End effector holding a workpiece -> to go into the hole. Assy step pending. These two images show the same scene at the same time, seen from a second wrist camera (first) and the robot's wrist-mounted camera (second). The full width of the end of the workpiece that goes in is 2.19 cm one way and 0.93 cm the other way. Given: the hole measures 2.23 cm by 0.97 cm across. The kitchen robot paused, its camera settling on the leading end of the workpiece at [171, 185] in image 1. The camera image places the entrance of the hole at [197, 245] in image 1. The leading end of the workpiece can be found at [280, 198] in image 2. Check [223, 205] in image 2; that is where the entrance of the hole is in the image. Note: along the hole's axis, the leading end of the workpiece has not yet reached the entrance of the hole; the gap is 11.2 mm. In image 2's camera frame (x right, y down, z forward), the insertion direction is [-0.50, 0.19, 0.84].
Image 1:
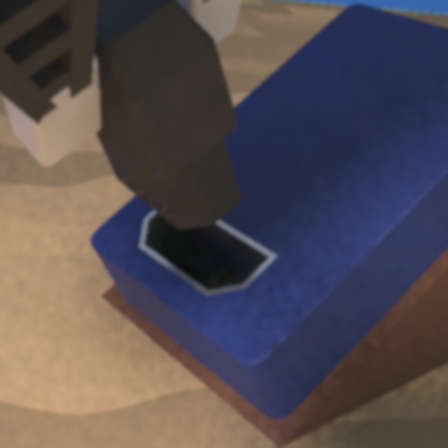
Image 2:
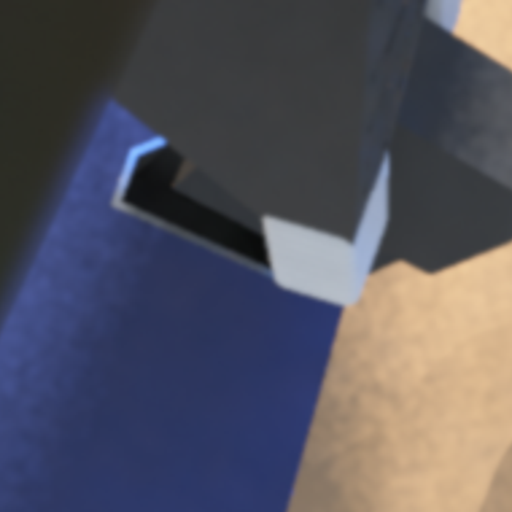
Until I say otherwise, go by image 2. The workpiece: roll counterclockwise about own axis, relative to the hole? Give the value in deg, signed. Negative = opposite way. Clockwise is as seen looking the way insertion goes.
-4

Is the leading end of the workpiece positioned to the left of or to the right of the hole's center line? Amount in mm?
1.8 mm right

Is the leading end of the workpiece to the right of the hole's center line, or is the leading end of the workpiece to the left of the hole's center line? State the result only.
right

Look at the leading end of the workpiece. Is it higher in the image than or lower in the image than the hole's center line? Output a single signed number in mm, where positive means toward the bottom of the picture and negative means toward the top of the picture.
2.0

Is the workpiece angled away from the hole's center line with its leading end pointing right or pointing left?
right

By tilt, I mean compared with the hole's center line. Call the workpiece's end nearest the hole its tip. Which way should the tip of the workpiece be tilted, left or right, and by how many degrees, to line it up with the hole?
Left, 3 degrees
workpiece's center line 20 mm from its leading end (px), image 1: [130, 84]
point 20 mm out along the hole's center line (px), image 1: [154, 156]
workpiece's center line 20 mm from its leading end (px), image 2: [364, 141]
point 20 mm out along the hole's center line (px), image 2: [302, 152]
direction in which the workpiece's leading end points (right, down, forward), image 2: [-0.45, 0.19, 0.87]
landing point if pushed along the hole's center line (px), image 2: [237, 224]
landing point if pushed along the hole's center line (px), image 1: [193, 233]

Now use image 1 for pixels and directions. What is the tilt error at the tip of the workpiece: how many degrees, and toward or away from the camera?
2° away from the camera
